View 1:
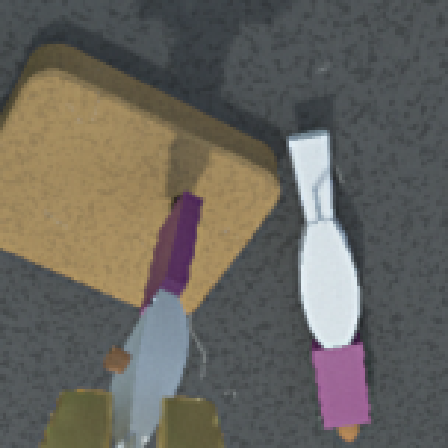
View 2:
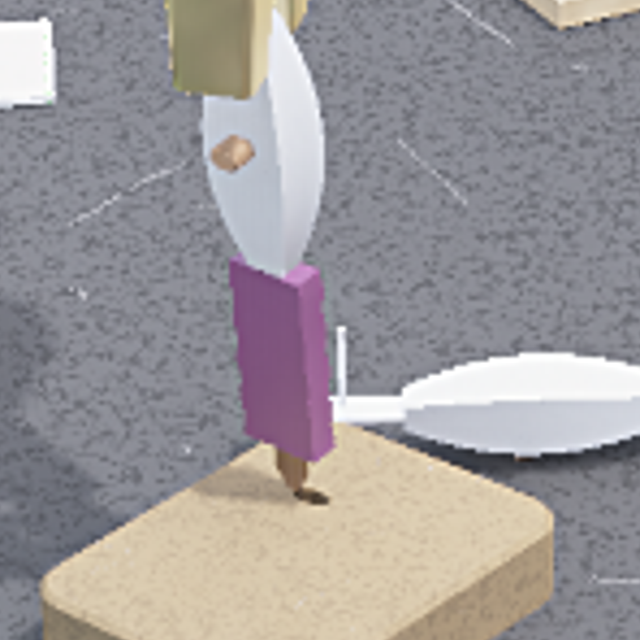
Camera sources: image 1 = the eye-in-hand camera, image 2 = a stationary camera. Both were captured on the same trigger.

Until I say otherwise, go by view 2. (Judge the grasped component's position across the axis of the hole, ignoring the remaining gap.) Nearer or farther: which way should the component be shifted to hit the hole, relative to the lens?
Nearer

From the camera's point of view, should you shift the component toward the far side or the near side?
The near side

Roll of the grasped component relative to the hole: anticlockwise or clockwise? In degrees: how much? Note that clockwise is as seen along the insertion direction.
Unclear from this view: somewhere between 2° clockwise and 26° anticlockwise. A closer look or another angle would help.

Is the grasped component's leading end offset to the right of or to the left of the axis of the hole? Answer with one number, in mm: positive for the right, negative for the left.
-1.9

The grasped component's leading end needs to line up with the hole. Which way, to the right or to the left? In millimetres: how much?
Right, 1.9 mm

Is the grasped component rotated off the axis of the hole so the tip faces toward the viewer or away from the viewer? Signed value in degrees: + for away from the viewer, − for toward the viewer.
7

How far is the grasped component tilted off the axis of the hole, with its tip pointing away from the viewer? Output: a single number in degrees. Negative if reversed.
7
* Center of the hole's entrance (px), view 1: (178, 205)
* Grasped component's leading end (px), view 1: (185, 194)
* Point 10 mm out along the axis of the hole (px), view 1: (178, 240)
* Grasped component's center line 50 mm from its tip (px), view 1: (141, 400)
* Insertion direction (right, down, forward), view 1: [0.03, -0.73, 0.68]
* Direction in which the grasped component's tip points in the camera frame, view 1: [0.16, -0.71, 0.68]
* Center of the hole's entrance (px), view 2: (312, 496)
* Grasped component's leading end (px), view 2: (294, 487)
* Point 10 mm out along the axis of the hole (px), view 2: (309, 414)
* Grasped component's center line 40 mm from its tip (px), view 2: (265, 171)
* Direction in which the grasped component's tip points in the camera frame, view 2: [0.14, 0.73, 0.67]
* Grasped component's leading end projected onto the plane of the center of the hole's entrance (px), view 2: (294, 489)
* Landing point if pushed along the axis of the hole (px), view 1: (185, 193)
